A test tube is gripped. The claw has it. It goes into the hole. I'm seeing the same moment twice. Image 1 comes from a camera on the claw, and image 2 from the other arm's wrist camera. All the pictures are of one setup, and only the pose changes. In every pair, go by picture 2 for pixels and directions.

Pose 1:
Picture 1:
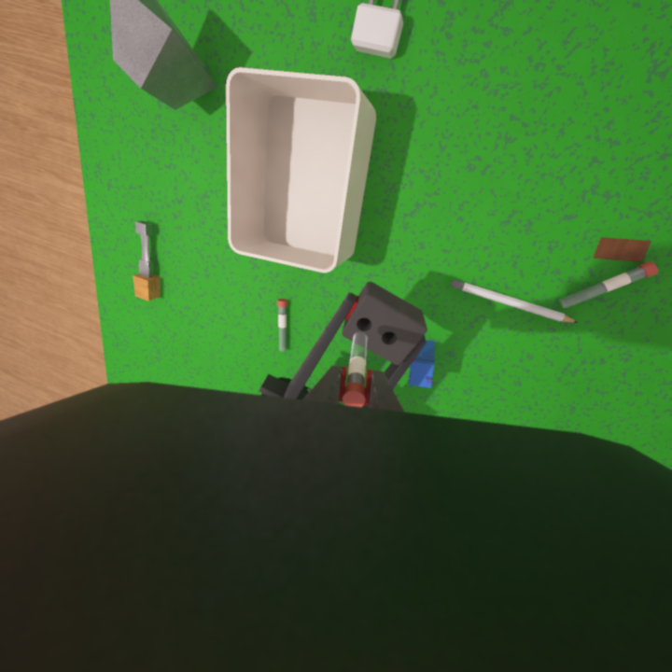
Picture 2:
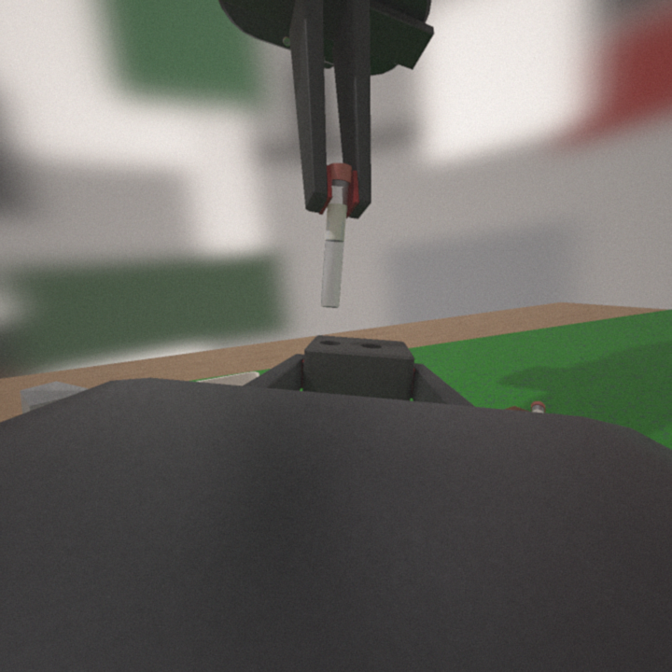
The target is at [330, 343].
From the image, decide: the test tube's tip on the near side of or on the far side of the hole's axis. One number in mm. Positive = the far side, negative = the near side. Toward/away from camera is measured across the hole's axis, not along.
-1.1
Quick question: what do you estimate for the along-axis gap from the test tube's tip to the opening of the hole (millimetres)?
19.0

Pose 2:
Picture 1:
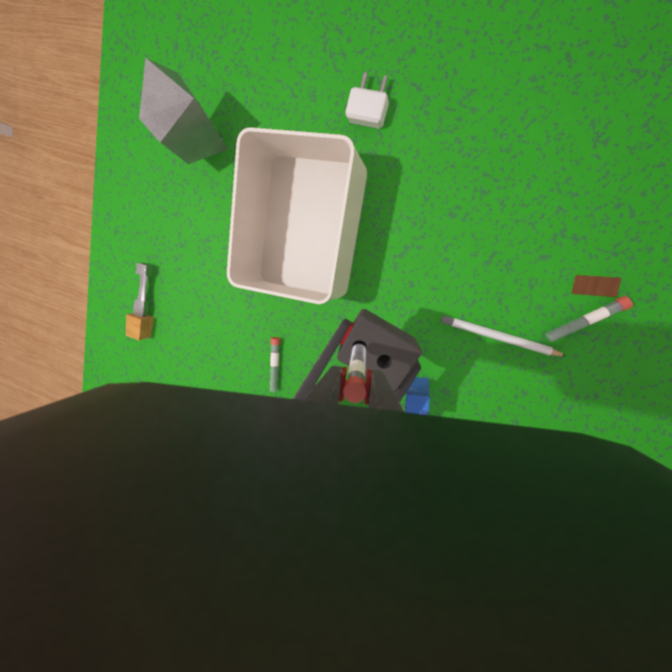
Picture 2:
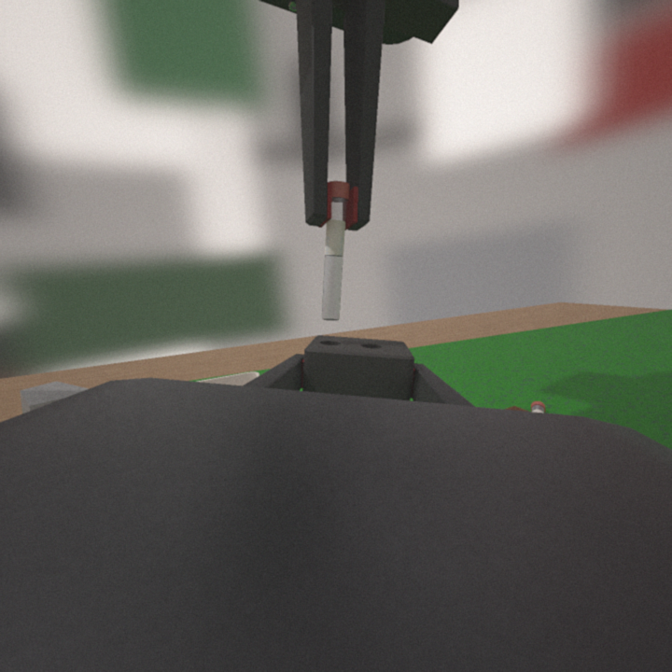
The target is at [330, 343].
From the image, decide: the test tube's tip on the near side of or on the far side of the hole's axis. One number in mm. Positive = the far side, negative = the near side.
+1.8
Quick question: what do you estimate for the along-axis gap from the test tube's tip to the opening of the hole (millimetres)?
12.1

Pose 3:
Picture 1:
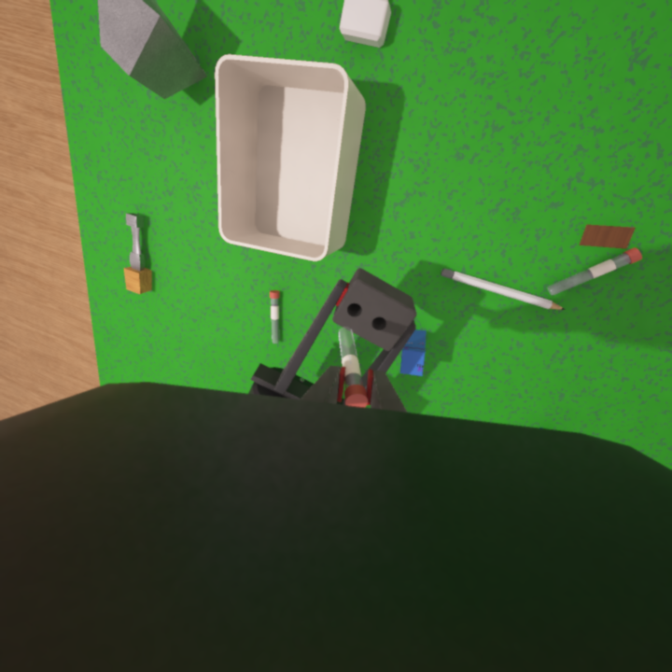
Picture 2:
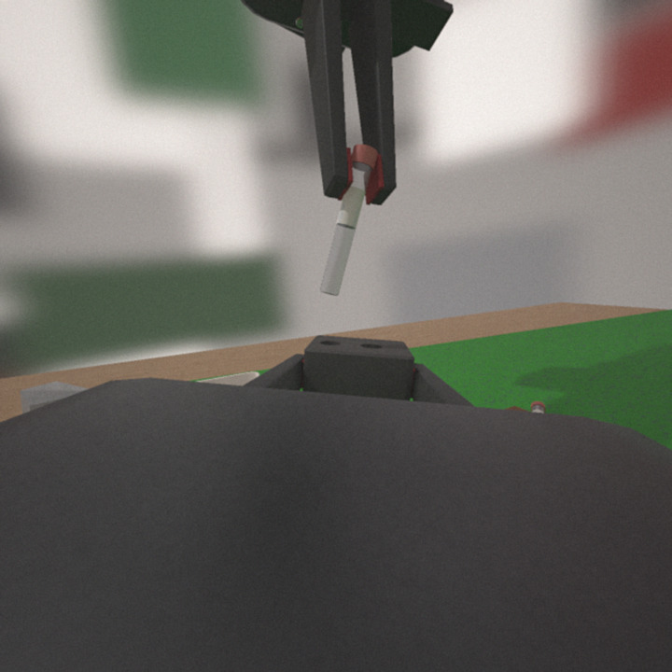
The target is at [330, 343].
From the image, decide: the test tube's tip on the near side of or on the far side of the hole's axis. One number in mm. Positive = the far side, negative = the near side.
-6.4
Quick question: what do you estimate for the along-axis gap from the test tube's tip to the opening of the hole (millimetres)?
25.9

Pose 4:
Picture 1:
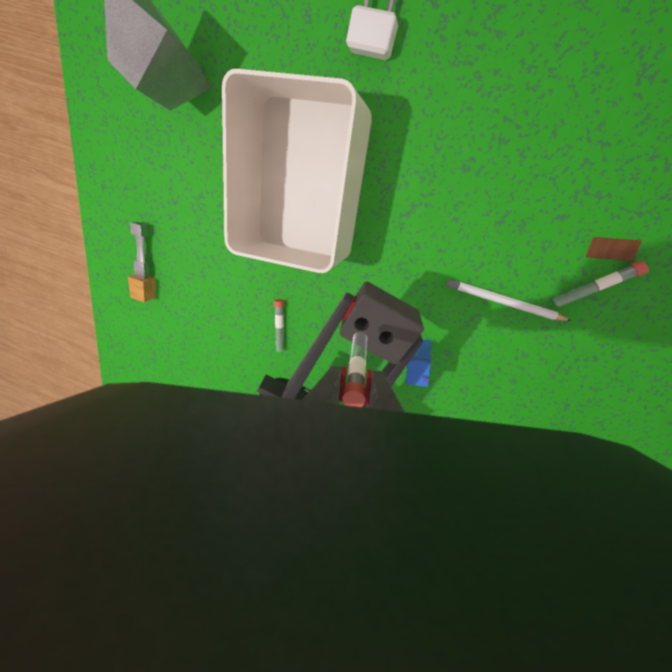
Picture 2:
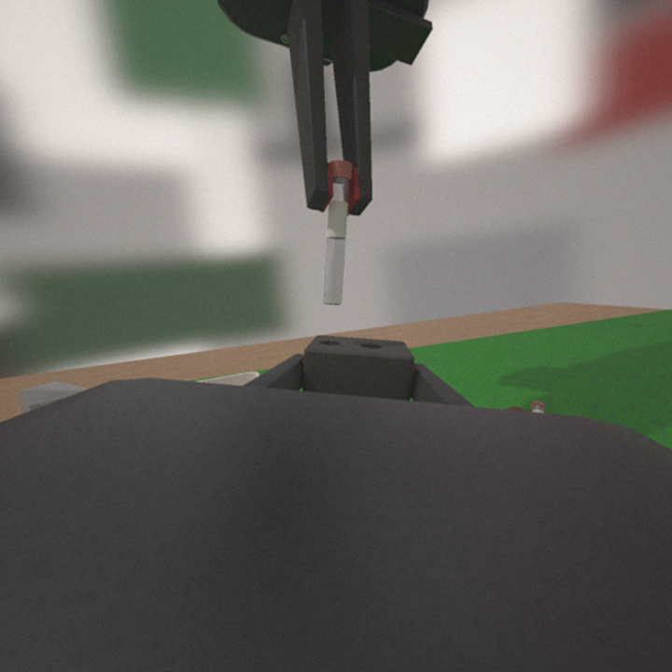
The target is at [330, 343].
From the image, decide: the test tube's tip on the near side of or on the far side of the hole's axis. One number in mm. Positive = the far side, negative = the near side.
0.0
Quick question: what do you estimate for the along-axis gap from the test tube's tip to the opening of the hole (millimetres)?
20.3

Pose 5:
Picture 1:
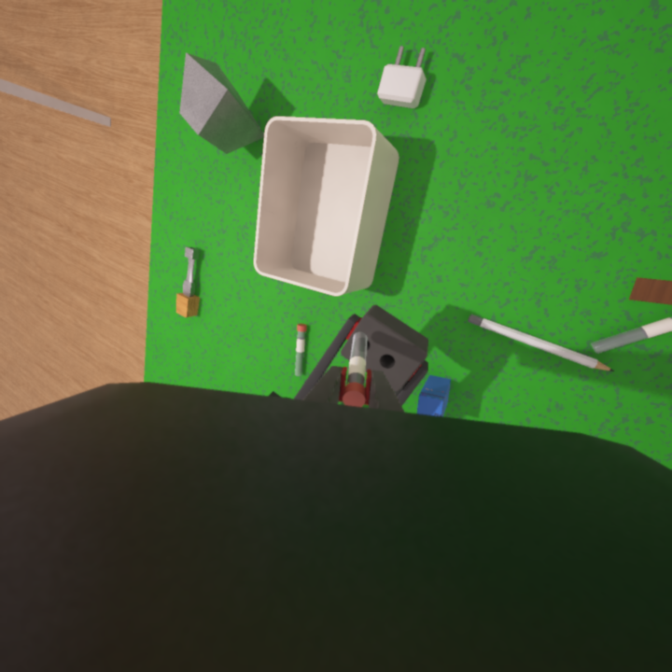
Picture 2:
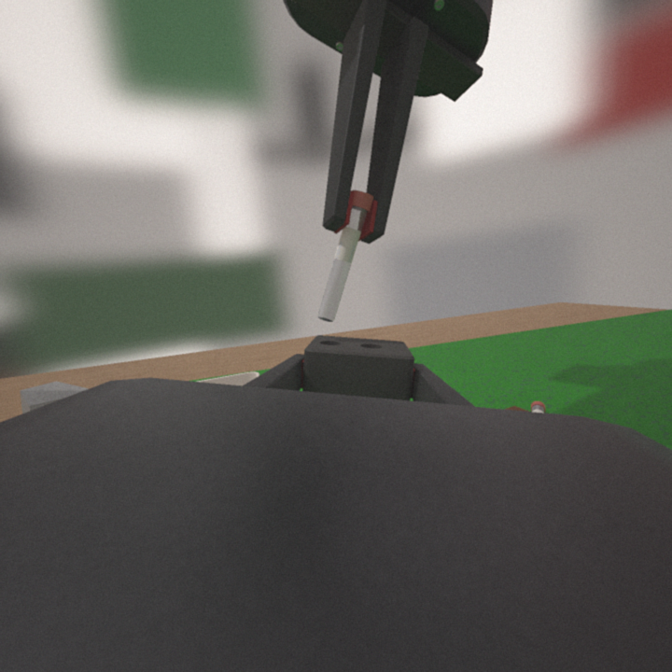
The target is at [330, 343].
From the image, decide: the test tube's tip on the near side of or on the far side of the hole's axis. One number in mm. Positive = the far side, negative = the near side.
+9.1
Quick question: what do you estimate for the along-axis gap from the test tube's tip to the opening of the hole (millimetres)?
11.0

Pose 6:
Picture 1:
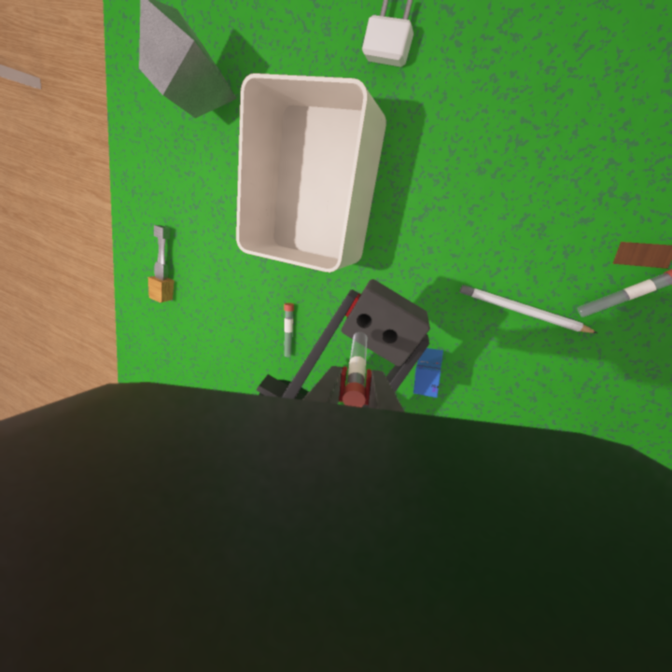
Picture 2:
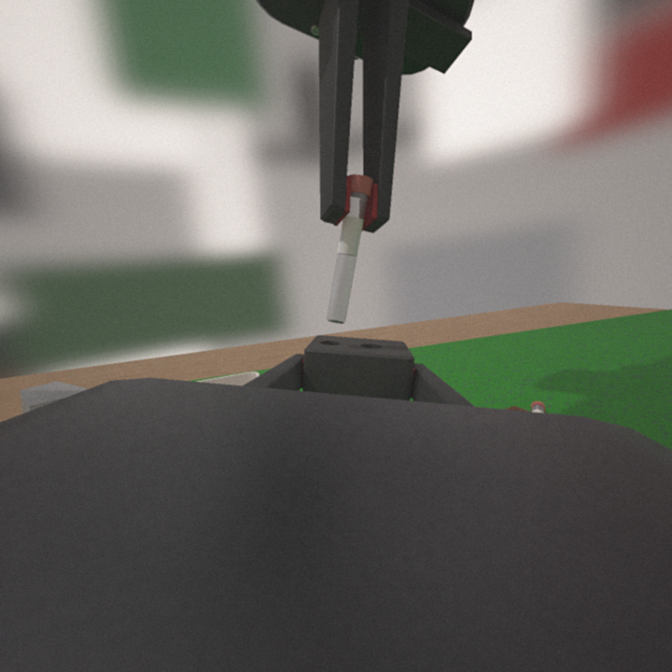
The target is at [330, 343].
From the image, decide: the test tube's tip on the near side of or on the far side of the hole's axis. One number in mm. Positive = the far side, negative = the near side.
-7.1
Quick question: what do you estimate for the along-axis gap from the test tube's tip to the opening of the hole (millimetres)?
12.4
